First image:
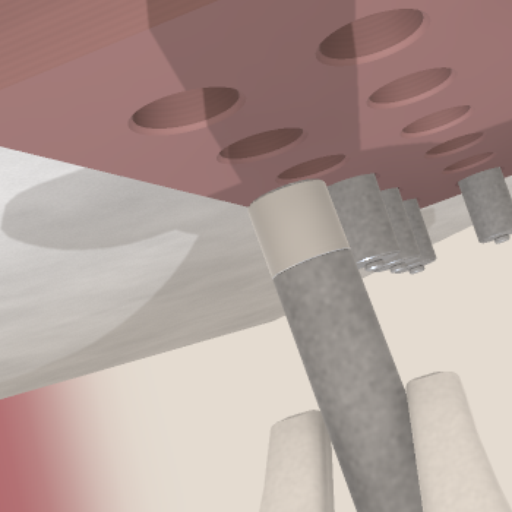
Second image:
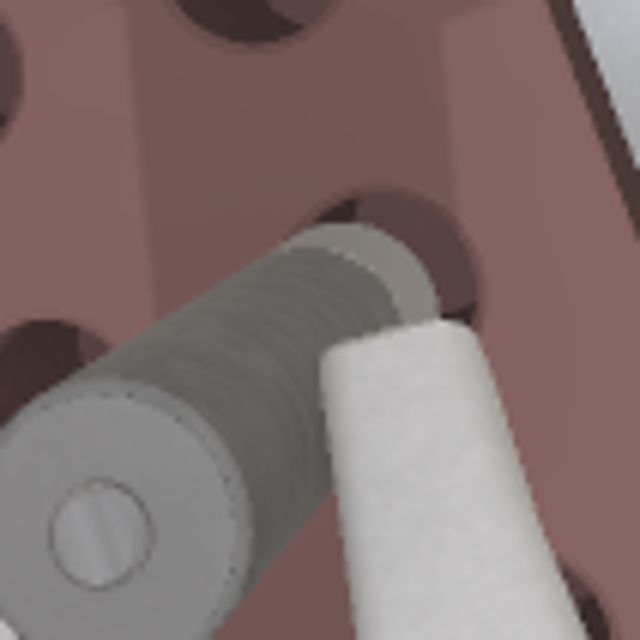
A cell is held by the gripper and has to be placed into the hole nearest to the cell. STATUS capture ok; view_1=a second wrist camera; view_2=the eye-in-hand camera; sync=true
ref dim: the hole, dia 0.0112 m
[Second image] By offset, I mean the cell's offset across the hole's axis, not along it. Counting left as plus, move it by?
-1 mm
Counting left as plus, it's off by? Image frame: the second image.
1 mm
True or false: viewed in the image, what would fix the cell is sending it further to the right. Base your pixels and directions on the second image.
True
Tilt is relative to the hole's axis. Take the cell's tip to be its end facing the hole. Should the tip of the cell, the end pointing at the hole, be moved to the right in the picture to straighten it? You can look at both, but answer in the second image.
No
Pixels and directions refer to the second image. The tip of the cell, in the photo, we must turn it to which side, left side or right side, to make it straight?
left
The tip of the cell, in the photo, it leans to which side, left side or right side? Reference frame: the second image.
right
